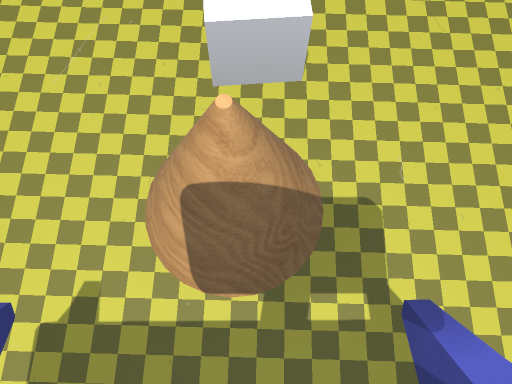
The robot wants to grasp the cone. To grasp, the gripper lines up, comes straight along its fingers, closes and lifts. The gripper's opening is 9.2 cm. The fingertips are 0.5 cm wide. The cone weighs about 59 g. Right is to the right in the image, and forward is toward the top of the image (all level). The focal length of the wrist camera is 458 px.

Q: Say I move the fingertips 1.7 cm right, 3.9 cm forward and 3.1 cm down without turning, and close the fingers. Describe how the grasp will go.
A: It slips out of the fingers as they lift.
